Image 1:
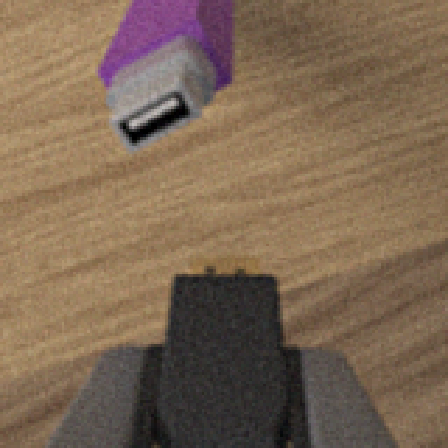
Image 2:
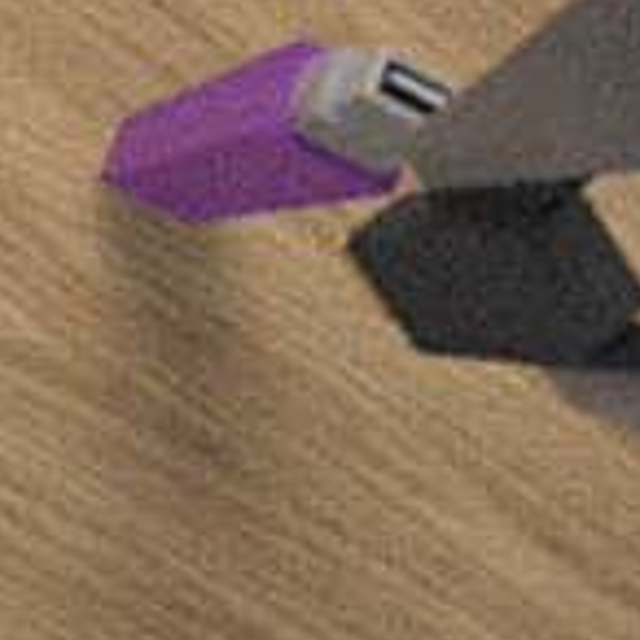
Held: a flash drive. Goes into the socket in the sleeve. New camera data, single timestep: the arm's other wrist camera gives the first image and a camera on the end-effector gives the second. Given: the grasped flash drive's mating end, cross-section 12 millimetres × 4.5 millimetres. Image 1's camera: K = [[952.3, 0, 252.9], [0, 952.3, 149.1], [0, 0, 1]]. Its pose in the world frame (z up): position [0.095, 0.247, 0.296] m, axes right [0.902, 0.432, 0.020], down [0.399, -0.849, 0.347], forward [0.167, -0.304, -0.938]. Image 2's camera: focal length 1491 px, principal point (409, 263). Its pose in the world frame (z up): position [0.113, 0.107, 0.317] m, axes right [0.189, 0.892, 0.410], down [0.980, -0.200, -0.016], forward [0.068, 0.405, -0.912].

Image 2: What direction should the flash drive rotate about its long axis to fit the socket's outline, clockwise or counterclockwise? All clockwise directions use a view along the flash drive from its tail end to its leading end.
counterclockwise
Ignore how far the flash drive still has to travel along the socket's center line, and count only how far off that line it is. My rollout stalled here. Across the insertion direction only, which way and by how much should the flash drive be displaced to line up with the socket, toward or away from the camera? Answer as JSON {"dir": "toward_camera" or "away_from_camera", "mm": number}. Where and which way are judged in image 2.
{"dir": "away_from_camera", "mm": 15.6}
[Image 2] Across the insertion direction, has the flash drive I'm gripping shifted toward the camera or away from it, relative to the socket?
It has shifted toward the camera.
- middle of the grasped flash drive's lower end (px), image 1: (225, 266)
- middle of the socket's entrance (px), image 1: (155, 118)
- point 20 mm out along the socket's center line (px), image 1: (145, 159)
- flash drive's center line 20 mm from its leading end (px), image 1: (224, 326)
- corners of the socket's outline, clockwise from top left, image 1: (117, 123), (178, 90), (192, 114), (132, 146)
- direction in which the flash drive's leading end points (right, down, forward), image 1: [-0.02, -0.35, 0.94]
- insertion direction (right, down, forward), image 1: [-0.02, -0.35, 0.94]
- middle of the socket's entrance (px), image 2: (422, 95)
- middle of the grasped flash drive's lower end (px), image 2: (371, 275)
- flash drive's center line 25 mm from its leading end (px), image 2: (460, 273)
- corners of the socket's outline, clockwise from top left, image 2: (389, 58), (466, 100), (453, 132), (376, 91)
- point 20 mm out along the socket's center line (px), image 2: (491, 76)
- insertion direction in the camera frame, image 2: [-0.41, 0.02, 0.91]
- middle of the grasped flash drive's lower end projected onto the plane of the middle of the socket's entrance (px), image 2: (341, 275)
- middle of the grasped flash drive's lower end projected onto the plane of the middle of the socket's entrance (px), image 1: (225, 241)
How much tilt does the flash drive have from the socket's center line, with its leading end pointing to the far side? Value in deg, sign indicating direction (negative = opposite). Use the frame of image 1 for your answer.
0
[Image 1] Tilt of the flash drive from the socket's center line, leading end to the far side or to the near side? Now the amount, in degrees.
0°
